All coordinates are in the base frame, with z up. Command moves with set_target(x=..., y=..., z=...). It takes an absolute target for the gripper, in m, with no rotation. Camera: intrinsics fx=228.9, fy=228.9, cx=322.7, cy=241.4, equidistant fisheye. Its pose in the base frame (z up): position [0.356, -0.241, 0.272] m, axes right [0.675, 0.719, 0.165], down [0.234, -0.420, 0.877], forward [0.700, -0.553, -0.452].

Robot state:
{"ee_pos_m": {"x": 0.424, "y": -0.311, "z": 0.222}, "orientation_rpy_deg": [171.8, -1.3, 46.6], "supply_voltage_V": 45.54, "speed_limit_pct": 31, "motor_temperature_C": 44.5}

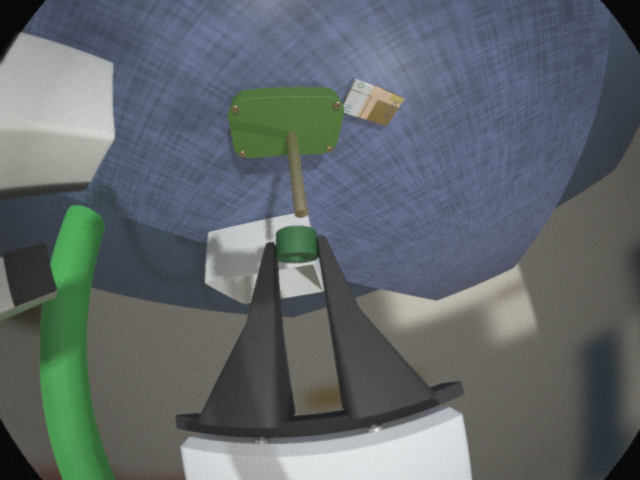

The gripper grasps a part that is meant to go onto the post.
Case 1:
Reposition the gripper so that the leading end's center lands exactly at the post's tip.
set_target(x=0.424, y=-0.306, z=0.214)
